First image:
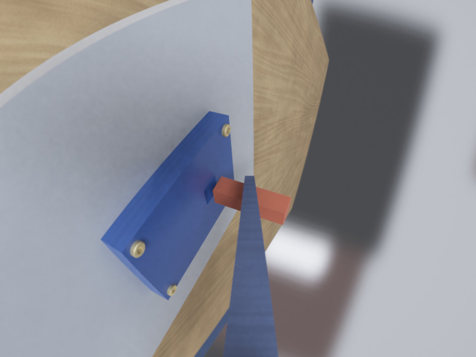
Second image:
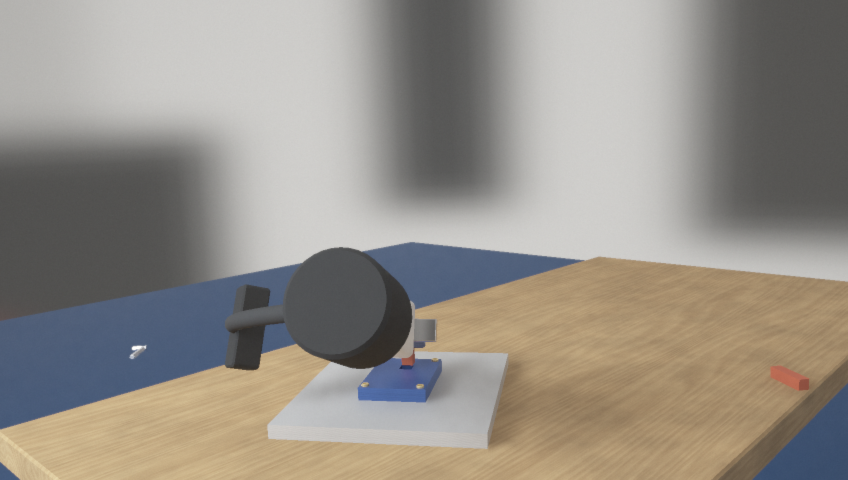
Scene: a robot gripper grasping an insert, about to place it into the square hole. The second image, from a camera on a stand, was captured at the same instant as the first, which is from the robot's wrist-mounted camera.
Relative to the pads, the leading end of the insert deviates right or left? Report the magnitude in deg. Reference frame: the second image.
Hard to tell from this view: probably between 6.0 deg left and 41.0 deg right. I'd look again from closer, or from another side.
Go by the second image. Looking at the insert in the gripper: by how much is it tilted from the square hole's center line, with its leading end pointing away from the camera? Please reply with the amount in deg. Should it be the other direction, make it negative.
-1.5
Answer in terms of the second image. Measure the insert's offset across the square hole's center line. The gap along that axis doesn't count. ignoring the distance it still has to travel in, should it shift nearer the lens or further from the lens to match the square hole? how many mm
nearer the lens, 2.6 mm
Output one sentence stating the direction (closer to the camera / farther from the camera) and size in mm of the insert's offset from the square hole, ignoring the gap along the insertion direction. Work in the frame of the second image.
The insert is 2.6 mm farther from the camera.
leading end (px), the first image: [217, 189]
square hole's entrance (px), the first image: [211, 190]
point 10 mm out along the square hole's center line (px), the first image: [227, 196]
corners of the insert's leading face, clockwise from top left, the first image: [221, 176], [223, 188], [214, 202], [212, 190]
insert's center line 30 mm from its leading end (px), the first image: [271, 206]
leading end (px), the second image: [408, 363]
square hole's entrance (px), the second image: [406, 367]
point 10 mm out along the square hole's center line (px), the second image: [405, 356]
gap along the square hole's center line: 2.4 mm
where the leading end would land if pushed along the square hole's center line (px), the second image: [408, 366]
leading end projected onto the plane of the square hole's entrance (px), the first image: [214, 188]
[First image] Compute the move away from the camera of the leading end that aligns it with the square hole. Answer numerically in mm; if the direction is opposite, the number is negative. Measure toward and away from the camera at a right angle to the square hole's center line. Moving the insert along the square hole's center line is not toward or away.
-2.9
